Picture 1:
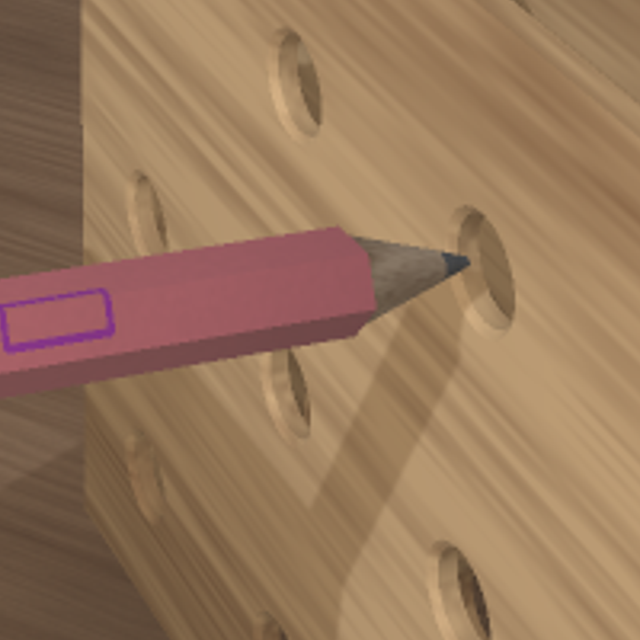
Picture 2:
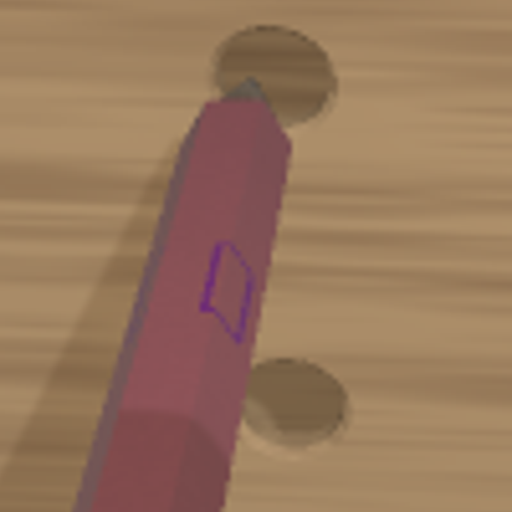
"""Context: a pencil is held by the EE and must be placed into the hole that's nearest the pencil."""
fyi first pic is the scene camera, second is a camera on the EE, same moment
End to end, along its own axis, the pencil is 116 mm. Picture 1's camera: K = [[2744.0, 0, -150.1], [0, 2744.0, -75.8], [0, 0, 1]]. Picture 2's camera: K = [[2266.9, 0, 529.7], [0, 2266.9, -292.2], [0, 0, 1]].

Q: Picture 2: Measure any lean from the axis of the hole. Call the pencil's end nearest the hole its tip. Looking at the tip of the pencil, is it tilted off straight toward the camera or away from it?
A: Away
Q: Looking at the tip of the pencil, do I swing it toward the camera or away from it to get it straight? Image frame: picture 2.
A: Toward
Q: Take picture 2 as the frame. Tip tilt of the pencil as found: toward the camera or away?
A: As found, the tip is tilted 7° away from the camera.
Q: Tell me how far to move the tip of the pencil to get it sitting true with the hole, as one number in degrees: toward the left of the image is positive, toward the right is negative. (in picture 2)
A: -2°
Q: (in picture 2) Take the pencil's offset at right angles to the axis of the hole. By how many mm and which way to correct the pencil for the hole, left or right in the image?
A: 1 mm right
